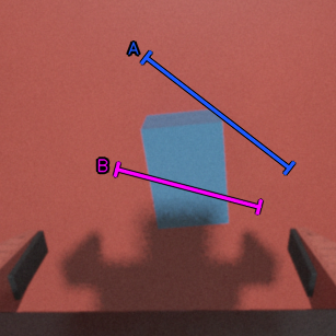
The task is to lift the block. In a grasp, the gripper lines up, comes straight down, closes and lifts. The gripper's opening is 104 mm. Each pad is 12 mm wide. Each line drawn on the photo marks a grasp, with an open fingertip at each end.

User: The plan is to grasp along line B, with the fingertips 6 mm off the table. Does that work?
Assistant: Yes
